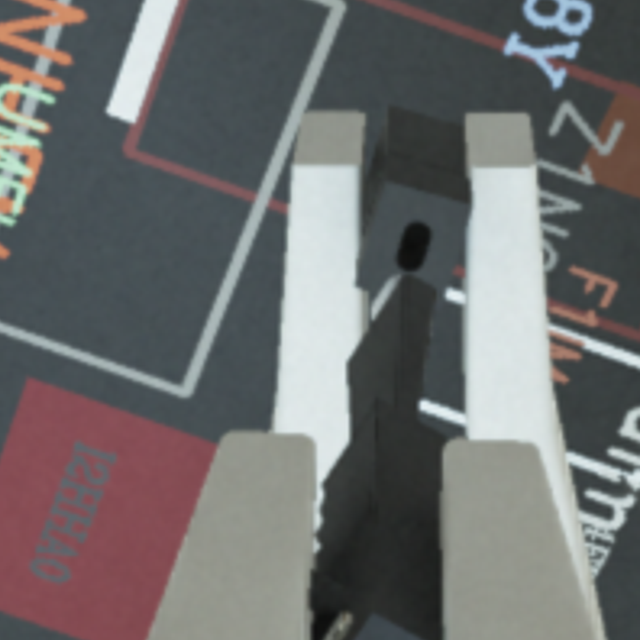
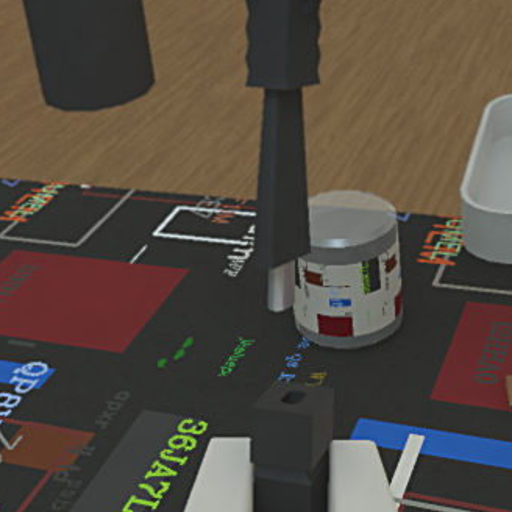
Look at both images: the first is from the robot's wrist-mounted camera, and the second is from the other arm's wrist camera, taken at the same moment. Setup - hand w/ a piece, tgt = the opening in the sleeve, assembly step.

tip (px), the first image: [392, 297]
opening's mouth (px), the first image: [413, 246]
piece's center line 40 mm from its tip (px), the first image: [378, 567]
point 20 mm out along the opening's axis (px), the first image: [414, 340]
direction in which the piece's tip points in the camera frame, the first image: [0.03, -0.22, 0.97]
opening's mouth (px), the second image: [293, 397]
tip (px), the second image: [281, 306]
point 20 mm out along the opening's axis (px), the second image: [297, 236]
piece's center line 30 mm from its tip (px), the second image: [283, 56]
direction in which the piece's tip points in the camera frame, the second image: [-0.01, 0.98, 0.20]
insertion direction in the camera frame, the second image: [-0.02, 0.99, 0.15]
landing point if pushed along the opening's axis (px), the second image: [279, 396]
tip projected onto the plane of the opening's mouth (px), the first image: [393, 246]
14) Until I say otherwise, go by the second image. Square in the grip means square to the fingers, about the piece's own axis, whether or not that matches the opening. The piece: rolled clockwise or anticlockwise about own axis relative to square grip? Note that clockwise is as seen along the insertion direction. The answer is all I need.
clockwise
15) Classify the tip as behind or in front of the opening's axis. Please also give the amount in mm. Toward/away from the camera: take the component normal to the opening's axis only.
0.0 mm
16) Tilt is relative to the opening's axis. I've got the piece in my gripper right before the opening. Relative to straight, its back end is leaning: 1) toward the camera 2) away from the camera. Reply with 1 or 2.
1
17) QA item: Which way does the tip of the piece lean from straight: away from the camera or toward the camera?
The tip leans 3° away from the camera.
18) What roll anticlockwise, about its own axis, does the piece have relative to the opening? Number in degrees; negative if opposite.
-15
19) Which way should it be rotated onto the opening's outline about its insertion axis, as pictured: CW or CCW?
CCW
